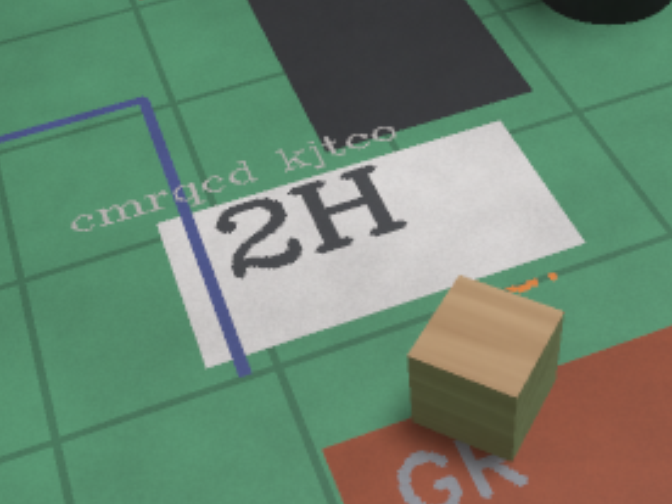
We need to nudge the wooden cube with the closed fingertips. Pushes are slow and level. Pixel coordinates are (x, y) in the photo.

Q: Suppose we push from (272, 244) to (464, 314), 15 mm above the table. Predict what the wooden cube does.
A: It slides, and turns clockwise by about 35° (seen from above).
